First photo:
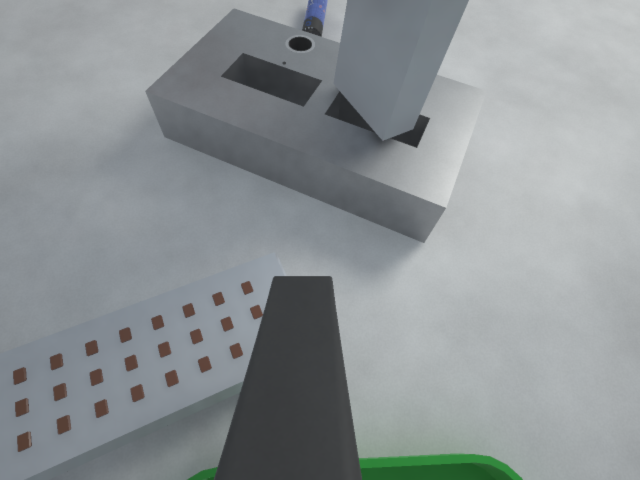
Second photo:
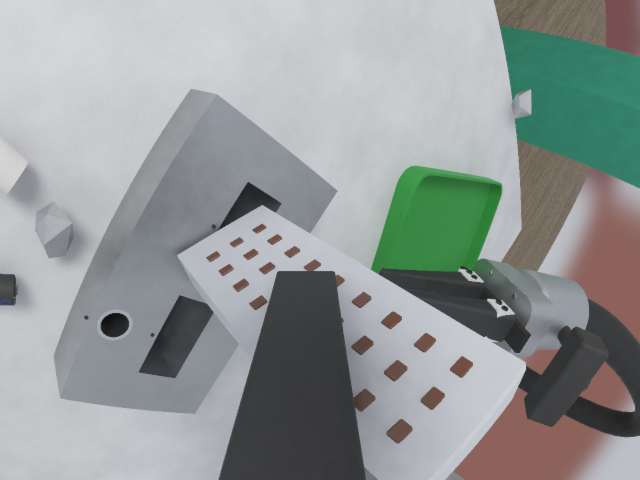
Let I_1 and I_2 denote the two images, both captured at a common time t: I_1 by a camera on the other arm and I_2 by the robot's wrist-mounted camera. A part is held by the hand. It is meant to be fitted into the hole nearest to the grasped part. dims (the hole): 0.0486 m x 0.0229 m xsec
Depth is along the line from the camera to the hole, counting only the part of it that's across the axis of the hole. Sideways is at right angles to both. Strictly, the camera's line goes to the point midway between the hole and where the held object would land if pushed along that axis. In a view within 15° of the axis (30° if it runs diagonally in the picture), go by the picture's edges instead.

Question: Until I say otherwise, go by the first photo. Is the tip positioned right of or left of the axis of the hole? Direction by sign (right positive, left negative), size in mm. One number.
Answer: -4.0
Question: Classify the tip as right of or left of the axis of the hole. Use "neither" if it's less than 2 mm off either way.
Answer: left
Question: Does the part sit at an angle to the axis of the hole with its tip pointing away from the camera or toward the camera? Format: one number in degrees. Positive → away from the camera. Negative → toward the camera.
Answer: -1.4
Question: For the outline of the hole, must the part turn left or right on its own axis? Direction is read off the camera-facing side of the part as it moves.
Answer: right
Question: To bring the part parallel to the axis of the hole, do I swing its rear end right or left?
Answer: left
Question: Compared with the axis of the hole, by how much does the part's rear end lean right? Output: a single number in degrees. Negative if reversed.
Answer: 2.9
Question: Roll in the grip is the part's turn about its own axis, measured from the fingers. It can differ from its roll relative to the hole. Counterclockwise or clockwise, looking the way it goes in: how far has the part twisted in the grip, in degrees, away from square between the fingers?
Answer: counterclockwise, 11.9 degrees
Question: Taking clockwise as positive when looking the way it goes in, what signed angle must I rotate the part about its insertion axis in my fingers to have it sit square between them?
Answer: 11.9°
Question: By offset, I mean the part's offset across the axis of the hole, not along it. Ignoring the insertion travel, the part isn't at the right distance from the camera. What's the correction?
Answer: Bring it closer to the camera.
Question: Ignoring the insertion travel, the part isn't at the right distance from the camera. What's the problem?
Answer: It's too far from the camera.
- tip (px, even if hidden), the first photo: (371, 107)
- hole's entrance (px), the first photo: (377, 116)
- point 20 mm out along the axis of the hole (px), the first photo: (386, 82)
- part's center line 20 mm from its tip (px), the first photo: (381, 72)
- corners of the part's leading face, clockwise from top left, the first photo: (335, 85), (361, 77), (409, 129), (382, 140)
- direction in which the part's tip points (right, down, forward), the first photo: [-0.10, 0.50, 0.86]
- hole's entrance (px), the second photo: (237, 237)
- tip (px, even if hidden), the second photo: (227, 245)
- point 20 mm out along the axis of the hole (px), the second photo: (258, 257)
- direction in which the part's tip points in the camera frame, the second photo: [-0.62, -0.37, 0.70]
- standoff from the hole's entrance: 1.0 mm
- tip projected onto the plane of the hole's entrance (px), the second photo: (226, 244)
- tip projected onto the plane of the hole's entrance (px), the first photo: (371, 108)
